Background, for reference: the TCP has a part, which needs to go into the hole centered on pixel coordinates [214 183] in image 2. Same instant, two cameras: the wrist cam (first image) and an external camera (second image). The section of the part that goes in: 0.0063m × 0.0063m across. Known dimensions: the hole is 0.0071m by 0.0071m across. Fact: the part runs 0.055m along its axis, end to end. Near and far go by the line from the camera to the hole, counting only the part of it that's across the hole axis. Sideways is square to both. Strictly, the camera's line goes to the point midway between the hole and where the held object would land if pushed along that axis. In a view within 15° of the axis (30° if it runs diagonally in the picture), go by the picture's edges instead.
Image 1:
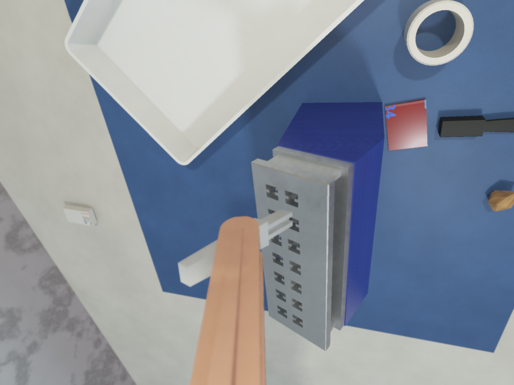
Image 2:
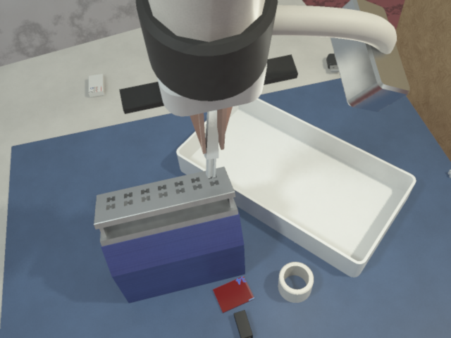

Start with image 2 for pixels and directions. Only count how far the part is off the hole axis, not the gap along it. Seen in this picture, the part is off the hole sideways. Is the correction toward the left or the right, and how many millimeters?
Toward the right, 2 mm
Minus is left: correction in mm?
2 mm
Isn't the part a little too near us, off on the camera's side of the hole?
Yes
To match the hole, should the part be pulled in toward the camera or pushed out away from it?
Pushed out
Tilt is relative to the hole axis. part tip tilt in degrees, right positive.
-10.8
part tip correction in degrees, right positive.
10.8
